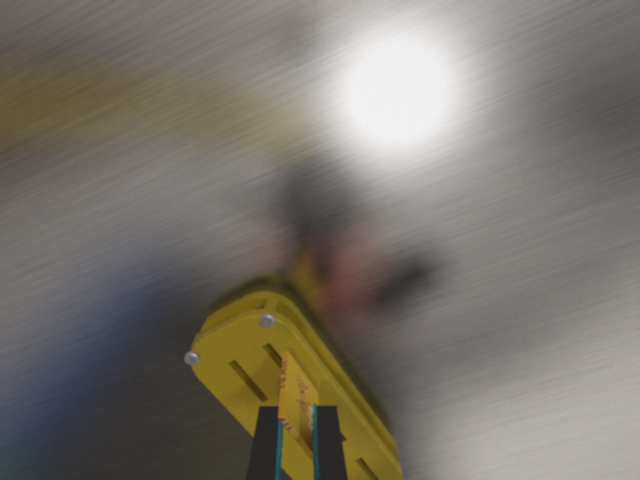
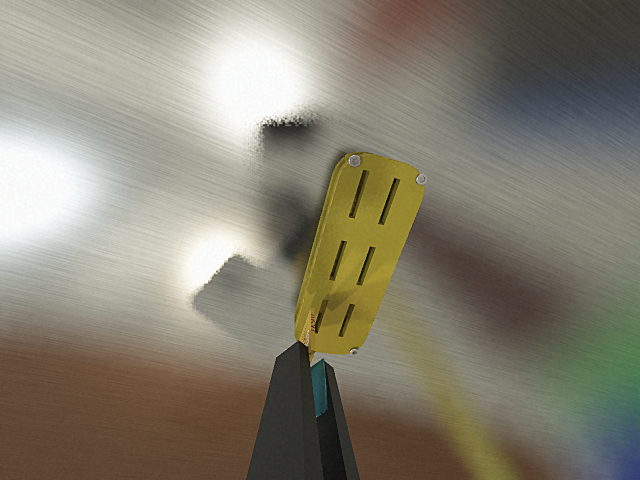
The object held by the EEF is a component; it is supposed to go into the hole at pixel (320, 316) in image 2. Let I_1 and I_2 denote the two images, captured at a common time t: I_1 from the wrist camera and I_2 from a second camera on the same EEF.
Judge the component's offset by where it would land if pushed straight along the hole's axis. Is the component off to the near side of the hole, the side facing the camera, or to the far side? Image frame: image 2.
near
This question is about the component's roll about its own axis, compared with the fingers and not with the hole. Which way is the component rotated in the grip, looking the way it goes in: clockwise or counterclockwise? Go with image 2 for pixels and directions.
counterclockwise
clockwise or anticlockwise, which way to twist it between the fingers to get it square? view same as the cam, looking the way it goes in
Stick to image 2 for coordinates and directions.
clockwise
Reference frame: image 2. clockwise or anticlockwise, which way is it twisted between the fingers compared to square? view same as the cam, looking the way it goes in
anticlockwise
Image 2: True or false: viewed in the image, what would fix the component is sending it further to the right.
True
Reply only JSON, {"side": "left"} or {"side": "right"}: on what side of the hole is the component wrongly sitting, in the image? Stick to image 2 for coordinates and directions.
{"side": "left"}
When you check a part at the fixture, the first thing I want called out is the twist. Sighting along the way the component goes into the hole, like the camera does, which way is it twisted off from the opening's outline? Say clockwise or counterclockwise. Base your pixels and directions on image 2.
clockwise
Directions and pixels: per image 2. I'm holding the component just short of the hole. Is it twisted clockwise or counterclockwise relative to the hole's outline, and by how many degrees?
Clockwise, 2 degrees.
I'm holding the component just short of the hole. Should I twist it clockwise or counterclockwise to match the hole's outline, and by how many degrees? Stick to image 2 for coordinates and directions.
Counterclockwise, 2 degrees.
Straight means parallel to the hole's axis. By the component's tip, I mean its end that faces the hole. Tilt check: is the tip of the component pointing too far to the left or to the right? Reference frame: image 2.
right
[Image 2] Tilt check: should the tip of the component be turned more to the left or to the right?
left
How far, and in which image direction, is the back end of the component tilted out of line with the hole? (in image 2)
4° to the left
